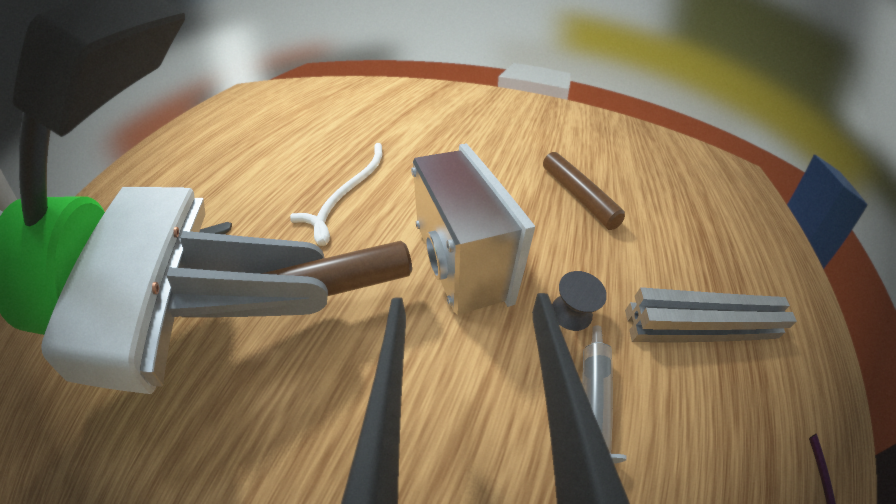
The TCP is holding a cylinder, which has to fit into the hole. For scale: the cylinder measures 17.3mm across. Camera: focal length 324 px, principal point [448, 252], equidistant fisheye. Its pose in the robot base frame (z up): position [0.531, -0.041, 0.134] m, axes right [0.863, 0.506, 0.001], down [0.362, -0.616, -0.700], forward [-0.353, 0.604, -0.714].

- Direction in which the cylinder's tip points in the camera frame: [0.93, -0.23, 0.29]
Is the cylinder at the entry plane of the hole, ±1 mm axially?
No
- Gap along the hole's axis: 11.0 mm
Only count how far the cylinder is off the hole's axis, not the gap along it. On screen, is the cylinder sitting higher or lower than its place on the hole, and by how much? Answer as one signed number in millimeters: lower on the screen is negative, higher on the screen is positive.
+2.2 mm
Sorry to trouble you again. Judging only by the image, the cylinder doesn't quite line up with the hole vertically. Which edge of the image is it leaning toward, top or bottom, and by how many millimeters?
Top, 2.2 mm
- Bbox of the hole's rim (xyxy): [426, 237, 438, 275]
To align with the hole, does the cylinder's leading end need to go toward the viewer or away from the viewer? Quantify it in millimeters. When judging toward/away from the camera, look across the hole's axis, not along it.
Hard to tell from this view: somewhere between 6.0 mm toward and 6.0 mm away. A closer look or another angle would help.
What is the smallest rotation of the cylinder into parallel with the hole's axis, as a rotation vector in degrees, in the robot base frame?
[2, -2, -3]
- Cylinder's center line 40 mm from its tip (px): [325, 277]
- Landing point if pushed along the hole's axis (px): [430, 252]
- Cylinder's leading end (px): [408, 257]
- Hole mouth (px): [432, 256]
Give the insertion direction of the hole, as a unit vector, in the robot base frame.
[0.65, 0.76, 0.00]
